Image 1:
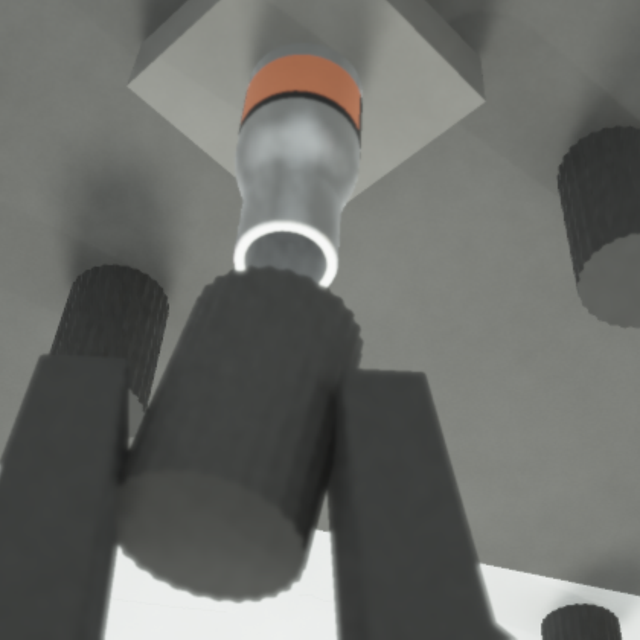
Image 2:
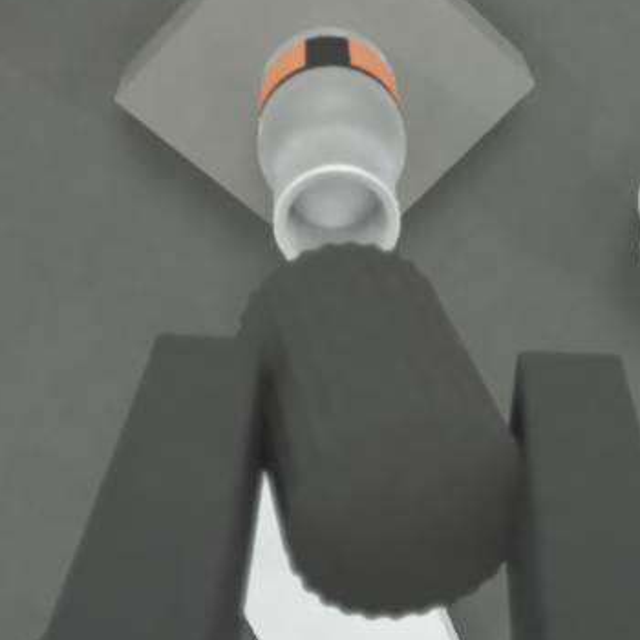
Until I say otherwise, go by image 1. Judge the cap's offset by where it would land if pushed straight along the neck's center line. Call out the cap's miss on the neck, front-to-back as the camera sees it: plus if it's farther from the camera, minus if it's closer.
-4 mm
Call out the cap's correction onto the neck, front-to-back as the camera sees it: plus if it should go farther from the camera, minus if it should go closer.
+4 mm
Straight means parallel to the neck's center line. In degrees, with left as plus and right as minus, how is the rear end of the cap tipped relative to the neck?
+9°
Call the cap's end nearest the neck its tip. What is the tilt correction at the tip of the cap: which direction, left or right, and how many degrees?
Left, 9°
